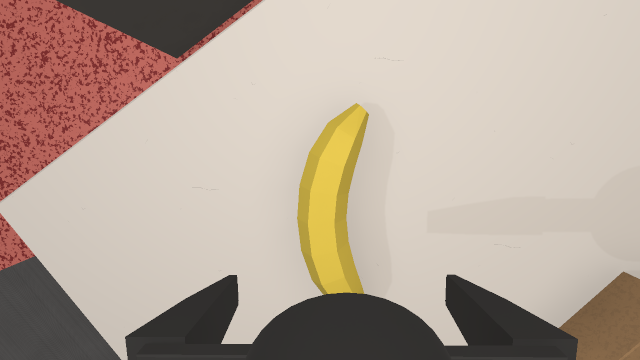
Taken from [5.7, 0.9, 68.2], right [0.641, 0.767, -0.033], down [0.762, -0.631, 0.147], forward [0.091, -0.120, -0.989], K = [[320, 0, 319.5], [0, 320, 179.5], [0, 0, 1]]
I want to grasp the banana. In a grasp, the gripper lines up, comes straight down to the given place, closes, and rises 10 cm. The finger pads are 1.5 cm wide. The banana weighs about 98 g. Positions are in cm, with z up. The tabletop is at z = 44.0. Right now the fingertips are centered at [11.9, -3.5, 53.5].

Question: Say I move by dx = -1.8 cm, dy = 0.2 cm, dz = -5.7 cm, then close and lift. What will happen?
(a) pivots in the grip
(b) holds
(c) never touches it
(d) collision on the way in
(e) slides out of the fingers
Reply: c

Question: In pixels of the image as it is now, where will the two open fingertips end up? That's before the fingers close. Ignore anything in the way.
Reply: [246, 225] and [400, 224]

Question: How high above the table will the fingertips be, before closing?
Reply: 3.8 cm
